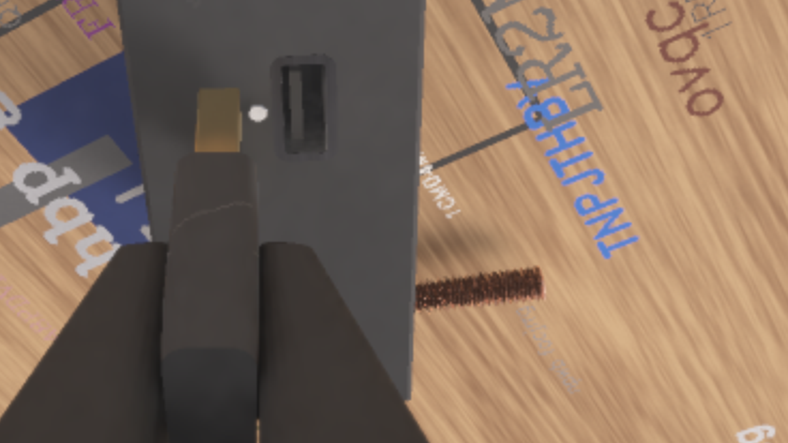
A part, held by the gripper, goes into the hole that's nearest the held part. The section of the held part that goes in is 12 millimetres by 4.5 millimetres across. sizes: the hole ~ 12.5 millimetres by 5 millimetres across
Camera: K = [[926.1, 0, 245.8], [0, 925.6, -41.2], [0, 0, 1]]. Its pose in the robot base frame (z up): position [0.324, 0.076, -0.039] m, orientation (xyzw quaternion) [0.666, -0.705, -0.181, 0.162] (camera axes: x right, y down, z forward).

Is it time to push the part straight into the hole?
No. Tilt the part's tail end 2° nearer to the camera, pivoting on its tip. Turn it 3° anticlockwise, as seen from its tail end. Move the part 9.5 mm to the right and 1.2 mm nearer to the camera. Then guide it straight in.
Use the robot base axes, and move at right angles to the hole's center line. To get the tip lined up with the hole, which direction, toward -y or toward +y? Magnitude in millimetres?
-y, 9.5 mm
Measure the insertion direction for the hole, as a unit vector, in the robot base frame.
[0.00, 0.00, -1.00]
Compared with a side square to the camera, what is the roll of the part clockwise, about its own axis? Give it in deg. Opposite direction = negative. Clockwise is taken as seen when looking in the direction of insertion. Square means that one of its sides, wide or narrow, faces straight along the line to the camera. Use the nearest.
-3
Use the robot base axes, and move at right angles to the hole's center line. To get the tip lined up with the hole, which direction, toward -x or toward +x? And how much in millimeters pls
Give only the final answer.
+x, 0.8 mm
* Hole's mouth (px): [304, 109]
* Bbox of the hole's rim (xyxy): [280, 63, 327, 153]
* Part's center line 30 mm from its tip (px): [212, 363]
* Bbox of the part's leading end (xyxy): [198, 86, 241, 169]
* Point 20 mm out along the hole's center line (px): [313, 239]
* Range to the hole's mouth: 10.7 cm
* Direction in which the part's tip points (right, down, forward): [0.00, -0.50, 0.86]
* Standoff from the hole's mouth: 1.9 mm
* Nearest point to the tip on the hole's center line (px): [305, 120]
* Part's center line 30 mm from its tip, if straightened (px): [207, 354]
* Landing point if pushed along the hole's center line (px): [221, 118]
